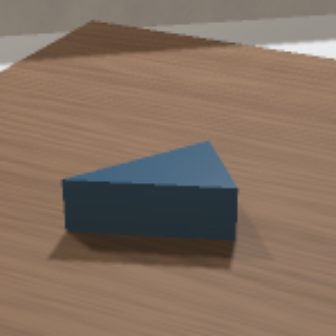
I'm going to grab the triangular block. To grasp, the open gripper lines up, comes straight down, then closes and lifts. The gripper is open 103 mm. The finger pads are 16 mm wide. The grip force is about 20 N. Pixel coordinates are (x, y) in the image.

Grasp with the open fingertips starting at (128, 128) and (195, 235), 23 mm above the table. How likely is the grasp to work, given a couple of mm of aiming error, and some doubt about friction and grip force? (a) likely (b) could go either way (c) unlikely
b
